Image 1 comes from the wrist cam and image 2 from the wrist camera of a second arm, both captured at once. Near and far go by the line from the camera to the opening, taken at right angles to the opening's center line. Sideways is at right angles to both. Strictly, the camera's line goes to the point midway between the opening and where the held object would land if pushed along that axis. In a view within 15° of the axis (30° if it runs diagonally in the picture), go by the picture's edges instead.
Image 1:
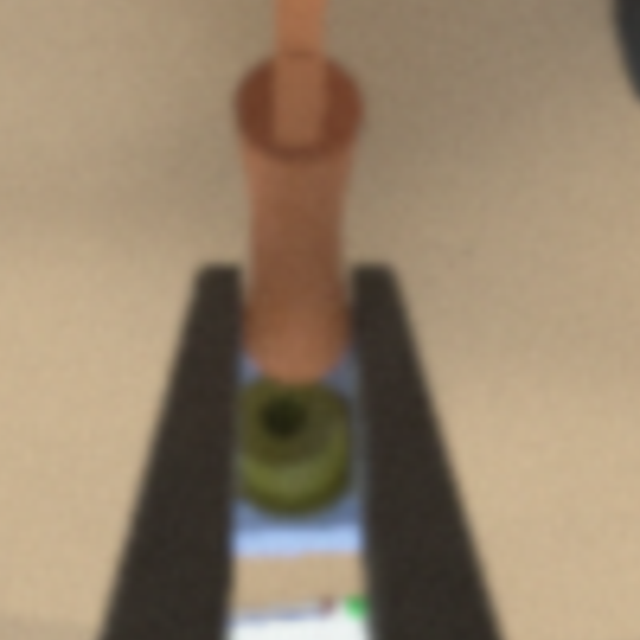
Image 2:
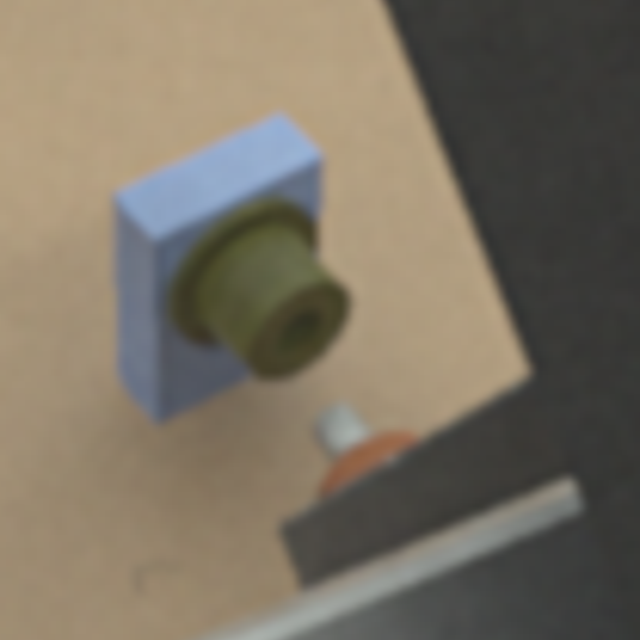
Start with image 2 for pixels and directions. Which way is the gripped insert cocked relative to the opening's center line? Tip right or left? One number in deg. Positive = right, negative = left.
7

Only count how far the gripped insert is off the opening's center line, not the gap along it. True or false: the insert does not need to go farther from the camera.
True

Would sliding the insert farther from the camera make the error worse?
Yes

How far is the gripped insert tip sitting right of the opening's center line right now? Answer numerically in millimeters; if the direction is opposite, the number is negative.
-2.7

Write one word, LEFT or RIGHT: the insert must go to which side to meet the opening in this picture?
RIGHT
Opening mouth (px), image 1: (283, 417)
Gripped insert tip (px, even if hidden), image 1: (295, 361)
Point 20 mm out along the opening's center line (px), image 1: (250, 319)
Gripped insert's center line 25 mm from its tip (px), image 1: (297, 217)
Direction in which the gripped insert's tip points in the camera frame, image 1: [-0.02, 0.57, 0.82]
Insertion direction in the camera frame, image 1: [0.11, 0.56, 0.82]
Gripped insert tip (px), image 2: (332, 420)
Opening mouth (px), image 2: (300, 331)
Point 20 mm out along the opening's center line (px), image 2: (466, 507)
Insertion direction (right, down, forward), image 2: [-0.59, -0.58, 0.57]
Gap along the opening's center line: 6.8 mm
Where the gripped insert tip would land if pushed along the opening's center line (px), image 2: (279, 362)
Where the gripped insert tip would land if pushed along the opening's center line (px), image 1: (305, 393)
